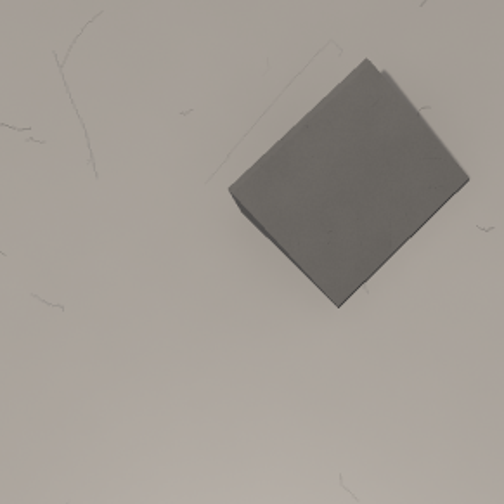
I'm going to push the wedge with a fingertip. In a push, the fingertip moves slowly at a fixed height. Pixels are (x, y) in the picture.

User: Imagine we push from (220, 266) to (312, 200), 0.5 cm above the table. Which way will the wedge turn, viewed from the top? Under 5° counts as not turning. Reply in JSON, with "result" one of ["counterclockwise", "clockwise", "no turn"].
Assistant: {"result": "no turn"}
